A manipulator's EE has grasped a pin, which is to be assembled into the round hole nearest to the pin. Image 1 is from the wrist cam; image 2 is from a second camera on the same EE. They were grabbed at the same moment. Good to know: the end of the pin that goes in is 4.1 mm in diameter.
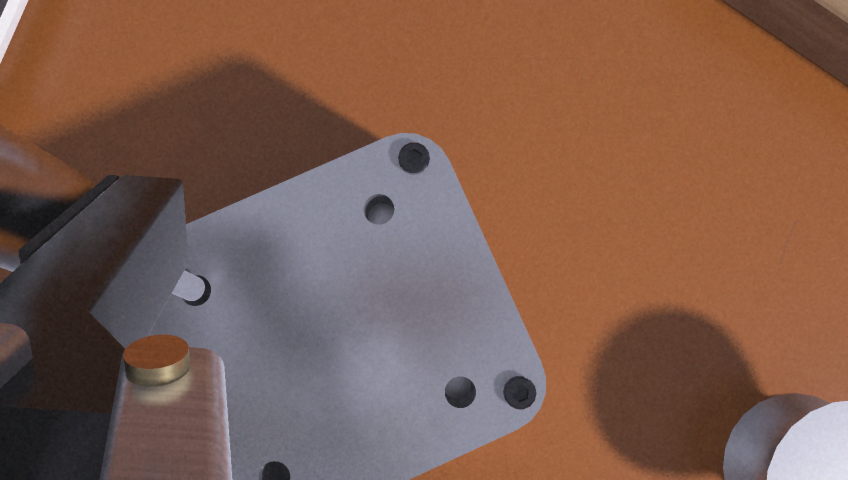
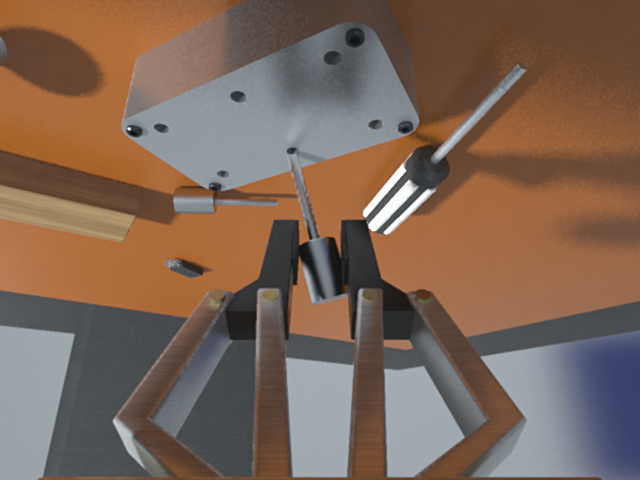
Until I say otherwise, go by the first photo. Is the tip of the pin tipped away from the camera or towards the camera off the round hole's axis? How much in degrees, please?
15° towards

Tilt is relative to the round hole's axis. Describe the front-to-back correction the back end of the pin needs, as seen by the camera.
Leaning toward the camera

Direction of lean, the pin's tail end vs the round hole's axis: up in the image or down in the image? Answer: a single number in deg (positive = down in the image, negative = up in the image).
-13

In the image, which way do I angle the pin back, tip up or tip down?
Tip up

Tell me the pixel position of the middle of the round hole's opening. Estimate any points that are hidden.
(195, 290)

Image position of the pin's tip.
(194, 289)

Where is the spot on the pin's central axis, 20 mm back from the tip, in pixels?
(121, 255)

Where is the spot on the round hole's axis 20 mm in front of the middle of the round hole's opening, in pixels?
(154, 288)

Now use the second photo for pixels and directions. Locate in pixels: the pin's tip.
(292, 155)

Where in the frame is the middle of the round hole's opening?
(293, 151)

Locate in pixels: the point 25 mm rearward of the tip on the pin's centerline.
(308, 216)

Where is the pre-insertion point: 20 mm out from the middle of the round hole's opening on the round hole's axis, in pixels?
(291, 197)

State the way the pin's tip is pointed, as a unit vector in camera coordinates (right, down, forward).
[-0.26, -0.95, 0.19]

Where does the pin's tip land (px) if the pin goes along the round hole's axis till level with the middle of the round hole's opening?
(292, 151)

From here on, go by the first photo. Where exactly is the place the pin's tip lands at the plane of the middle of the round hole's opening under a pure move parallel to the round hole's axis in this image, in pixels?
(197, 289)

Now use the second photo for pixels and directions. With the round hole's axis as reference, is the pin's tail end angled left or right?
right

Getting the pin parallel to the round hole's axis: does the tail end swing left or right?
left

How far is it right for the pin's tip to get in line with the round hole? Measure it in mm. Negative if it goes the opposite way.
0.4
